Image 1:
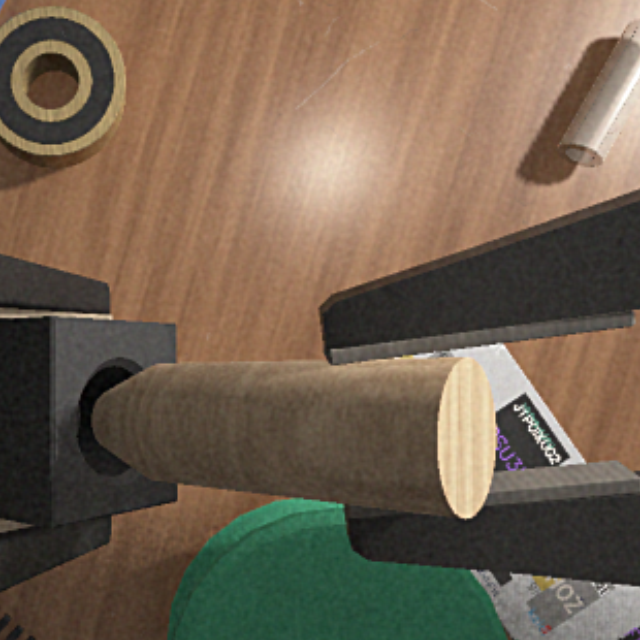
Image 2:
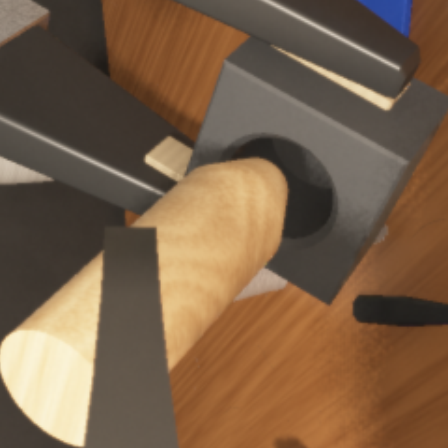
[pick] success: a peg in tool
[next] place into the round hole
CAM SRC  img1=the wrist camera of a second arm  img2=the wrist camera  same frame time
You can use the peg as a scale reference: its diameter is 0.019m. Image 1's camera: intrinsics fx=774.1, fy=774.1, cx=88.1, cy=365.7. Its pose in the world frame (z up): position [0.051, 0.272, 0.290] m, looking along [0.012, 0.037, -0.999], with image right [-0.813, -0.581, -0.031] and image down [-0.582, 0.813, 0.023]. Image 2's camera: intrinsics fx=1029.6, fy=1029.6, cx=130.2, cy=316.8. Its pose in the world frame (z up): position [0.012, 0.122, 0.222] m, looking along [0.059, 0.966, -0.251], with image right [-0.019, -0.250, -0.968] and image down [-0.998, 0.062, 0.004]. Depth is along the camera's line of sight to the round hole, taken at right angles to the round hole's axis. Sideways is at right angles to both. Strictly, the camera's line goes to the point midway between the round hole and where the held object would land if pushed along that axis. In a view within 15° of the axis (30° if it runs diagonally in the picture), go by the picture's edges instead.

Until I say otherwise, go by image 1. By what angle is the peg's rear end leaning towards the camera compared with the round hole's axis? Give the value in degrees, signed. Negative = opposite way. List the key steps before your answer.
Tip at (112, 419)
50 mm back along its center line: (400, 434)
If it were straight, that would be at (406, 436)
The difference has a component of 5.6 px towards the camera
At about 3.07 px/mm, that's 5.6 / 3.07 = 1.8 mm
Its rear end leans asin(1.8 / 50) = 2° that way, so its tip points away from the camera
Answer: 2
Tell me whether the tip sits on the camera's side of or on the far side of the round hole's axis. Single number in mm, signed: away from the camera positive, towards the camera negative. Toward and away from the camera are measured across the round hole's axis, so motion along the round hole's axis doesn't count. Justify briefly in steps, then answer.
Image 1: tip at (112, 419), round hole at (120, 421)
Image 2: tip at (260, 184), round hole at (275, 193)
Let g be the gap along the axis, d the offset away from image 1's camera, and s the offset downward in image 1
s ≈ -0.2 mm
In image 1 it looks -1.4 mm out along the axis: 0.76 g + 0.65 d = -1.4
In image 2 it looks -2.8 mm across the axis (right is positive): 0.99 d + 0.14 s = -2.8
Solving: g = 0.6 mm, d = -2.8 mm
Answer: -2.8
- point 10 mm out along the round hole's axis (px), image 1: (166, 424)
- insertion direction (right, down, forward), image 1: [-0.73, 0.01, 0.69]
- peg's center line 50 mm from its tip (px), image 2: (91, 354)
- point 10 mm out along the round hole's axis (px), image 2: (248, 224)
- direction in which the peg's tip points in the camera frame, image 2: [0.54, -0.55, 0.64]
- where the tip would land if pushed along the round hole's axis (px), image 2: (262, 183)
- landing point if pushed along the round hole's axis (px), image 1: (110, 419)
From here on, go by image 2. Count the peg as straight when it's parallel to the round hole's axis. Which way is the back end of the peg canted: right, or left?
It's canted left.
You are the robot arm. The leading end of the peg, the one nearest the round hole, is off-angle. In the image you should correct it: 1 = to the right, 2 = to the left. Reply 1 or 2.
2
